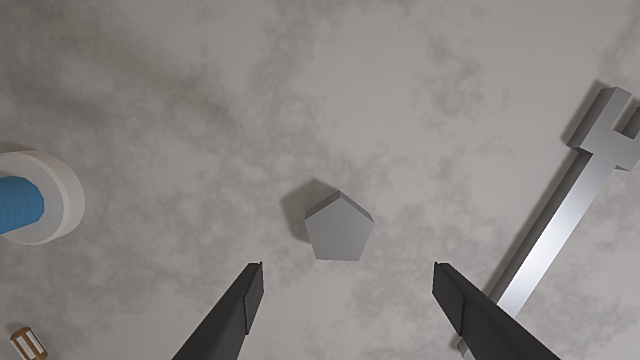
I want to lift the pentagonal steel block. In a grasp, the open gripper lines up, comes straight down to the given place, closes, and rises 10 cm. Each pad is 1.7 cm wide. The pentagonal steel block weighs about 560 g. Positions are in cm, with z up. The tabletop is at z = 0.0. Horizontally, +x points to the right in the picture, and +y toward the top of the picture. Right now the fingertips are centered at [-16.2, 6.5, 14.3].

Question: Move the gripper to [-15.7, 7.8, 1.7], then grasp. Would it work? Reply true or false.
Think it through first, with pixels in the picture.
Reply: Open fingertips: [298, 190] and [387, 190]
Their height above the table: 1.7 cm
Way in: clear.
The fingers overlap it by 1.1 cm from their tips.
They meet a corner or a slope.
That's too steep for friction to hold.
Answer: false

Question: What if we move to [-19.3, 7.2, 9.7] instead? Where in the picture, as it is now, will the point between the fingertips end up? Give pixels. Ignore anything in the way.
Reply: [293, 228]

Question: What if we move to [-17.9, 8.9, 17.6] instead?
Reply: [307, 266]

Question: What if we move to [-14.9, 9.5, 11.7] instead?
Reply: [368, 201]

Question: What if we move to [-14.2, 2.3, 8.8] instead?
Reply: [368, 290]

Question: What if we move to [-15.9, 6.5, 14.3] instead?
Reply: [353, 278]

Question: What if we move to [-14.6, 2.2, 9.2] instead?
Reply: [363, 294]

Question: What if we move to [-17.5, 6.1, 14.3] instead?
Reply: [320, 285]

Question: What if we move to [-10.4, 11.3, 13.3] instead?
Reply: [470, 174]
